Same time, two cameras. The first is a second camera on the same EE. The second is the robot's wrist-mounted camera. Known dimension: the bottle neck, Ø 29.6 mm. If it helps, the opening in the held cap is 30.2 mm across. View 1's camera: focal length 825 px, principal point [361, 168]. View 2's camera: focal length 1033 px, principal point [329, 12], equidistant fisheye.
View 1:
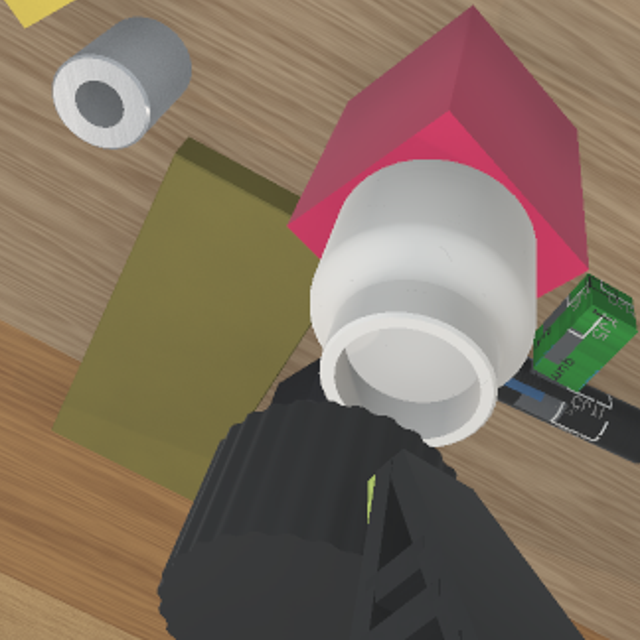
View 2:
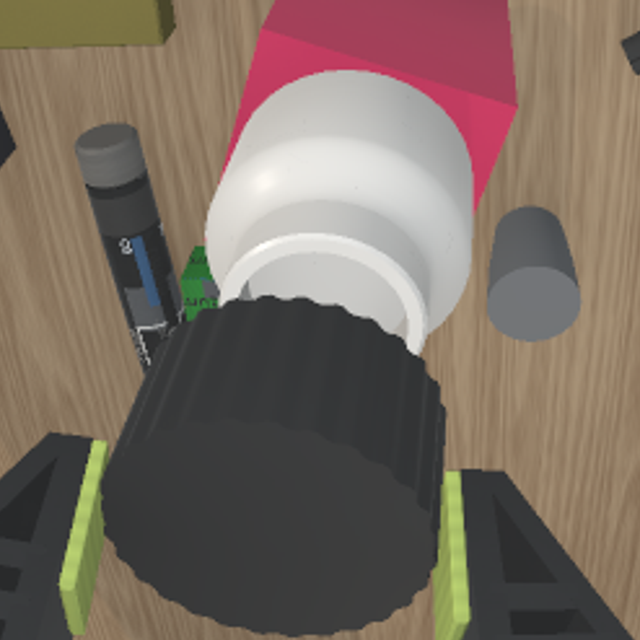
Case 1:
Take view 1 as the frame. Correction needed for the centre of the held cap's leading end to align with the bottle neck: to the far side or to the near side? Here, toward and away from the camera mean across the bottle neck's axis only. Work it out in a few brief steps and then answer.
View 1: leading end at [337, 496], bottle neck at [406, 385]
View 2: leading end at [293, 414], bottle neck at [321, 323]
Let g be the gap along the axis, d the offset away from view 1's camera, and s the offset to the right in view 1
s ≈ -6.3 mm
In view 1 it looks 16.2 mm out along the axis: 0.7 g + 0.72 d + 0.02 s = 16.2
In view 2 it looks -0.8 mm across the axis (right is positive): -0.84 d + 0.55 s = -0.8
Solving: g = 26.6 mm, d = -3.2 mm
Final answer: Far side
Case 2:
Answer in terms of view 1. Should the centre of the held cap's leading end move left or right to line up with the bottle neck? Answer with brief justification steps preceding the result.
Leading end at [337, 496], bottle neck at [406, 385]
Gap along the axis ≈ 26.6 mm
Pushed straight on, it lands at [372, 362]
Its miss has a component of 38.6 px left
Scale that way ≈ 6.14 px/mm
Offset = 38.6 / 6.14 = 6.3 mm
Final answer: Right
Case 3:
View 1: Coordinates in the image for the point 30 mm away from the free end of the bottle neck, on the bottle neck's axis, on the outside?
[374, 544]
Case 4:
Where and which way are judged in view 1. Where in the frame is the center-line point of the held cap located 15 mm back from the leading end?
[310, 598]
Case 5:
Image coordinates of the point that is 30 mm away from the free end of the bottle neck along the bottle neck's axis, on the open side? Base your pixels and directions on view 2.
[287, 476]
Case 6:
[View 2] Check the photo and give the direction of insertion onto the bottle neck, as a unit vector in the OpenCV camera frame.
[0.13, -0.36, 0.93]
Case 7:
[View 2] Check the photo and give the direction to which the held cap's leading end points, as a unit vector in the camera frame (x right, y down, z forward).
[0.13, -0.36, 0.93]
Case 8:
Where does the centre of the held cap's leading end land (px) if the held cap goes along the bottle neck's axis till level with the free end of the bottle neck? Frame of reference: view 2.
[324, 283]
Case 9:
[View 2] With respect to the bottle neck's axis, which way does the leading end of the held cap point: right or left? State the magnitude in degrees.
0°
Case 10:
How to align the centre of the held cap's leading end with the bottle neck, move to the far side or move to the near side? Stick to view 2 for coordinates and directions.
Far side
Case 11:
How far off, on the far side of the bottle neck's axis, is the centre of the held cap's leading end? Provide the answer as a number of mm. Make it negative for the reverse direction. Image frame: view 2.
-7.0
